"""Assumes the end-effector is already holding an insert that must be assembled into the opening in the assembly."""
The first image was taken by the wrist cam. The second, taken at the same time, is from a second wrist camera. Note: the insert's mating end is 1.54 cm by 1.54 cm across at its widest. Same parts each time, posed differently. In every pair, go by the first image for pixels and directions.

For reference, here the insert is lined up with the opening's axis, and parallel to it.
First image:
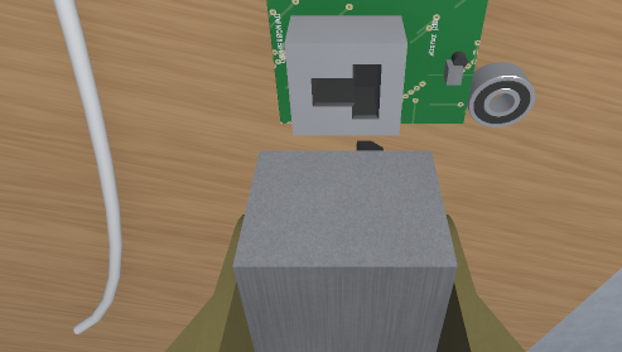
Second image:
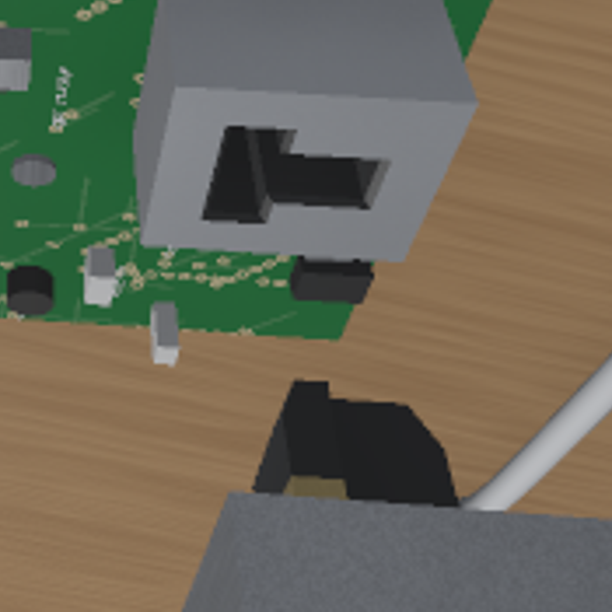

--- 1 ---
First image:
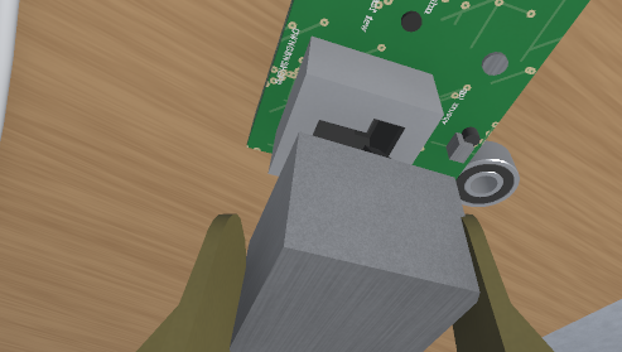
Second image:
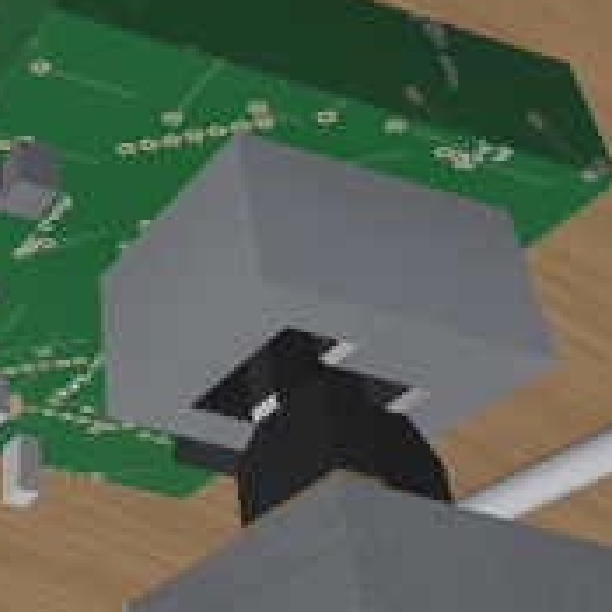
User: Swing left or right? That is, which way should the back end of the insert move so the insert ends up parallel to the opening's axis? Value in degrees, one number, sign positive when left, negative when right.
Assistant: 0
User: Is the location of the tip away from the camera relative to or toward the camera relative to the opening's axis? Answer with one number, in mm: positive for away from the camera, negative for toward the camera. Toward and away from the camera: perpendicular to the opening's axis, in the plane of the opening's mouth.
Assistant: 1.6
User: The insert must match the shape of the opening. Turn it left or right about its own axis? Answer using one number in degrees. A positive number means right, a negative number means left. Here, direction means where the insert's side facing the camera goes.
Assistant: -2
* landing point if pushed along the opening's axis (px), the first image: [345, 151]
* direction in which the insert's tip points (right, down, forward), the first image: [0.00, -0.57, 0.82]
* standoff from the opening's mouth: 2.6 mm

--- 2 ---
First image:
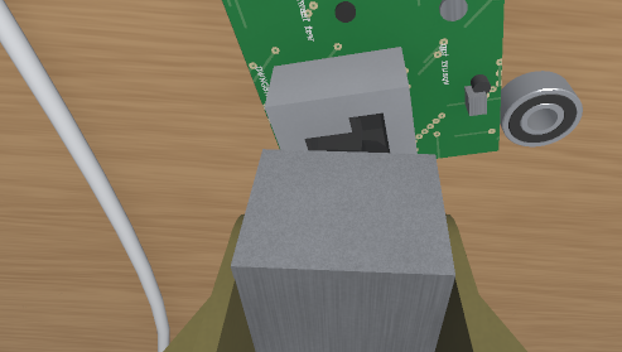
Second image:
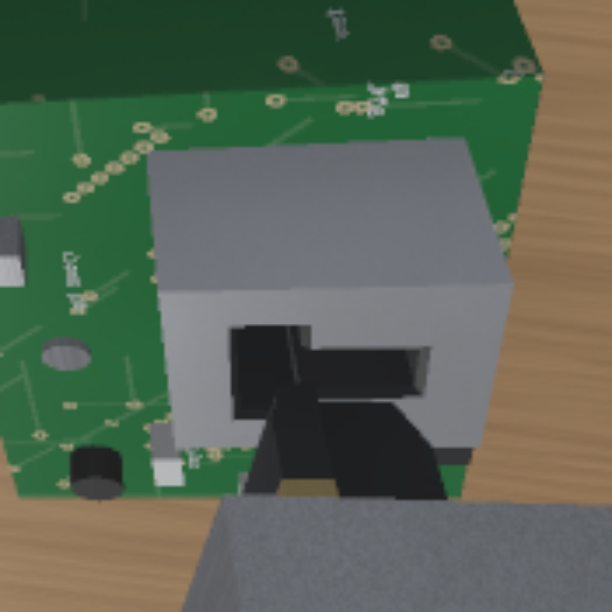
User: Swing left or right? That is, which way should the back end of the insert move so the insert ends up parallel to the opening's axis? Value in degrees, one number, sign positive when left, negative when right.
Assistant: -3
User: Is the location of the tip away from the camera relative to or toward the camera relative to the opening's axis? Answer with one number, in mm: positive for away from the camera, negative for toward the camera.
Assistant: -0.5
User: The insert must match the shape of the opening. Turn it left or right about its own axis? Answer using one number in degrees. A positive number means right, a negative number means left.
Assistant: -10
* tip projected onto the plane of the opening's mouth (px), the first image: [350, 146]
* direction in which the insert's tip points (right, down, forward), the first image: [0.04, -0.59, 0.81]
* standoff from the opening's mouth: 3.4 mm

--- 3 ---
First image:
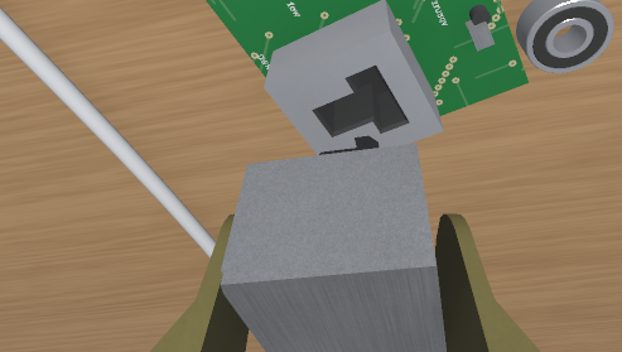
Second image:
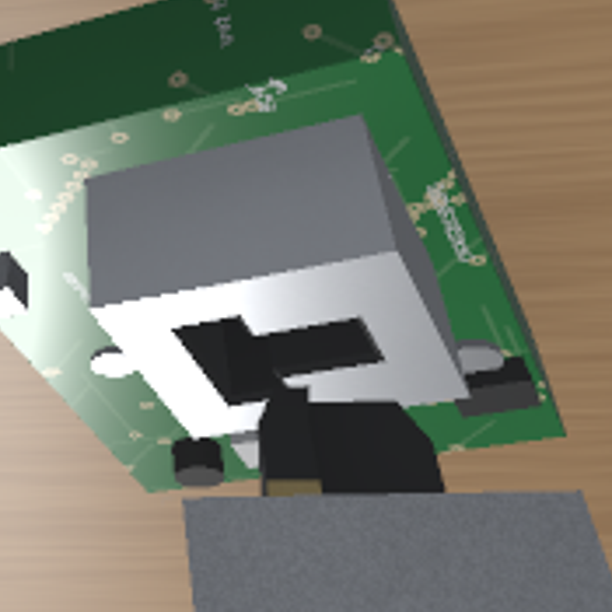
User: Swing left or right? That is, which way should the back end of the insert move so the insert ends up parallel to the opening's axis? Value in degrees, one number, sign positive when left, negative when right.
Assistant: 0
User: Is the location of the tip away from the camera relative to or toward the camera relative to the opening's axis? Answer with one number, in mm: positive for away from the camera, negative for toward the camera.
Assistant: 6.2
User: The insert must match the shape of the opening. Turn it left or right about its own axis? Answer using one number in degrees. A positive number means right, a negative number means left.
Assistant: -17
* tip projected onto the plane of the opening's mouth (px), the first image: [348, 130]
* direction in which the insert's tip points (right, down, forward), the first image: [0.01, -0.61, 0.79]
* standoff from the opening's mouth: 8.6 mm
